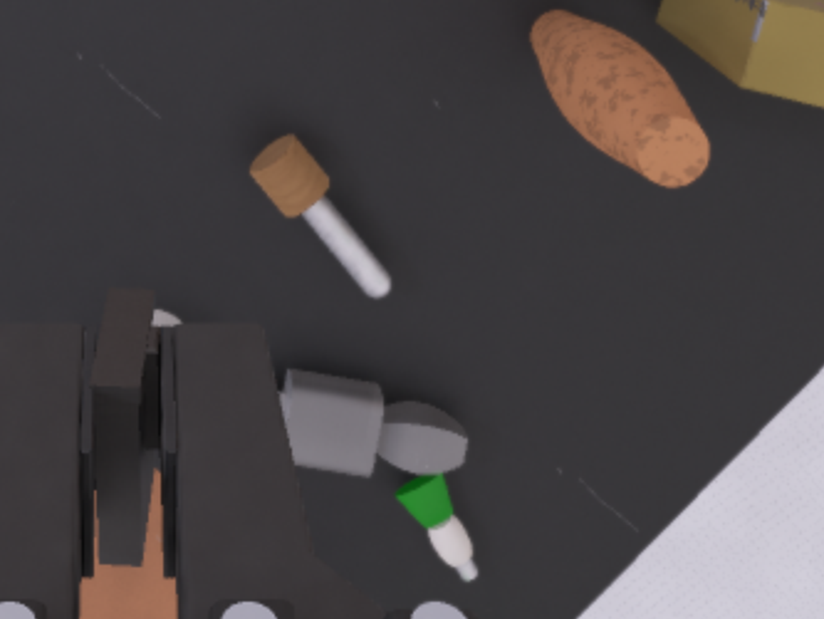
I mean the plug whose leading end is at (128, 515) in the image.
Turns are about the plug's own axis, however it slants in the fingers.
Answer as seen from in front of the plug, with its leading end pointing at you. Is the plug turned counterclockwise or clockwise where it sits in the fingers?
counterclockwise

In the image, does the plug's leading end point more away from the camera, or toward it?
away

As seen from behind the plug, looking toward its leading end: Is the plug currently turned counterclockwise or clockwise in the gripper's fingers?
clockwise
